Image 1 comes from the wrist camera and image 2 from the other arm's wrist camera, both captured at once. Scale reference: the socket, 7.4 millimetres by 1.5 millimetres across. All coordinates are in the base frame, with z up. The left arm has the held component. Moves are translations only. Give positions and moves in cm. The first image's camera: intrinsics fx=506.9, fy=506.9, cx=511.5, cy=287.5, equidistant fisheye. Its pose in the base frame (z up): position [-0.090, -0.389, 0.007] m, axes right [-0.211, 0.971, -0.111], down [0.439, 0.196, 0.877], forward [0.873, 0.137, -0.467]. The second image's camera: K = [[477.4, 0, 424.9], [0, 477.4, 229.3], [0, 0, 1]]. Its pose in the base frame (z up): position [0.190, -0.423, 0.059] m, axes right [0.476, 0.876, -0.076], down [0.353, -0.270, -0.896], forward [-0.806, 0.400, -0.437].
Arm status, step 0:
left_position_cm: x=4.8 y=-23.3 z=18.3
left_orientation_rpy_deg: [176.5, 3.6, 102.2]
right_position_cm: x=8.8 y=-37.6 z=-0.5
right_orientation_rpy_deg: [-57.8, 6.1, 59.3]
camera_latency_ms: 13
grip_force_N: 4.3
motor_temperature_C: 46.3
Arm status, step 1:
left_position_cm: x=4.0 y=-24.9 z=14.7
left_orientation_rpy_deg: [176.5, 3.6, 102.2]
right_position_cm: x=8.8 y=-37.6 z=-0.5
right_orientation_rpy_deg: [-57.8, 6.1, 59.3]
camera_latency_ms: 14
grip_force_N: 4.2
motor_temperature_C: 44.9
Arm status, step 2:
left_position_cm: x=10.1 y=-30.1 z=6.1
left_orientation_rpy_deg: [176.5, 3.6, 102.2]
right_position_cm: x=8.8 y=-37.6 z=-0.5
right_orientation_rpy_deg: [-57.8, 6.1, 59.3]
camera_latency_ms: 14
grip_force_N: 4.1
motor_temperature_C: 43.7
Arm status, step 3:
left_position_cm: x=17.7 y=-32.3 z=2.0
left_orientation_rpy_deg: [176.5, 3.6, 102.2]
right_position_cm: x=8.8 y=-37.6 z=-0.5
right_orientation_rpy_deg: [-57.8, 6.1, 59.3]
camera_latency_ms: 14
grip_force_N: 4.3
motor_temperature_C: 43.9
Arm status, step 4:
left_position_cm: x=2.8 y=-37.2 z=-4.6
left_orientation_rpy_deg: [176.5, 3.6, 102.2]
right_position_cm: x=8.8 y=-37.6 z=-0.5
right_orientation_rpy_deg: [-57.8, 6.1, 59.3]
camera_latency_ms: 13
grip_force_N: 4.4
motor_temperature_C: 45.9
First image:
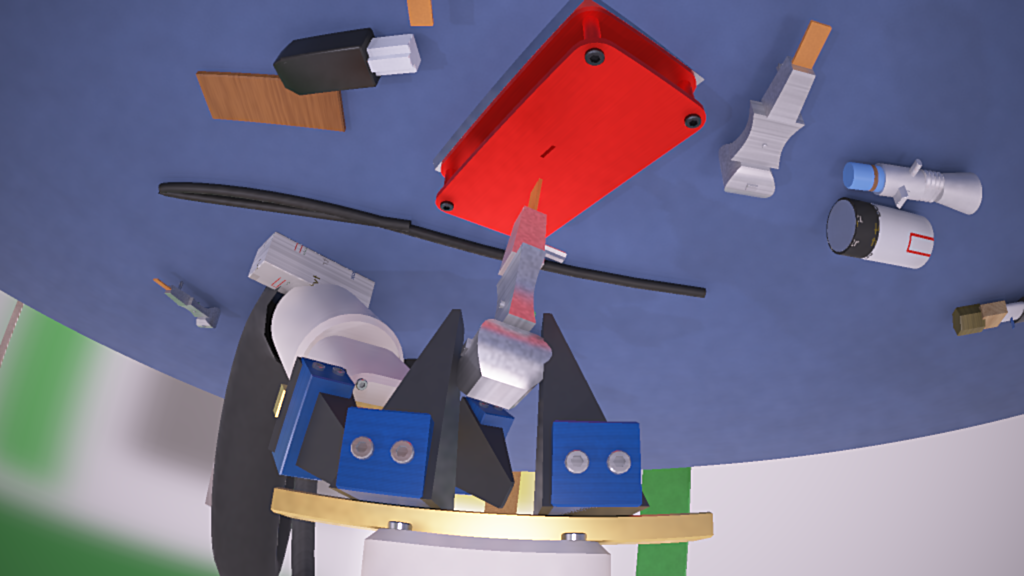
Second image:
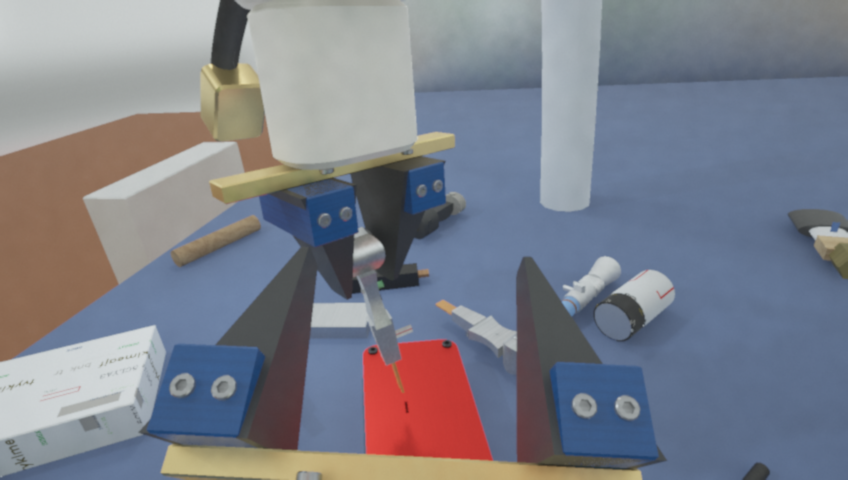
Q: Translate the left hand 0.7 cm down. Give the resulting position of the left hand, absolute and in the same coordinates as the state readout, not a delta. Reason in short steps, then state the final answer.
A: Now at x=2.8 y=-37.2 z=-4.6
Move by x=0.0 y=0.0 z=-0.7
x: 2.8 + 0.0 = 2.8
y: -37.2 + 0.0 = -37.2
z: -4.6 - 0.7 = -5.3
=> x=2.8 y=-37.2 z=-5.3
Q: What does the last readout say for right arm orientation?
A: [-57.8, 6.1, 59.3]
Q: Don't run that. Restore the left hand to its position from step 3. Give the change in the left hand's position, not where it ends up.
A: x=14.9 y=4.9 z=6.6
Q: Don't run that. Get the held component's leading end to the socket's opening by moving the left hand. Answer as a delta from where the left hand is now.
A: x=-0.2 y=0.2 z=-1.4
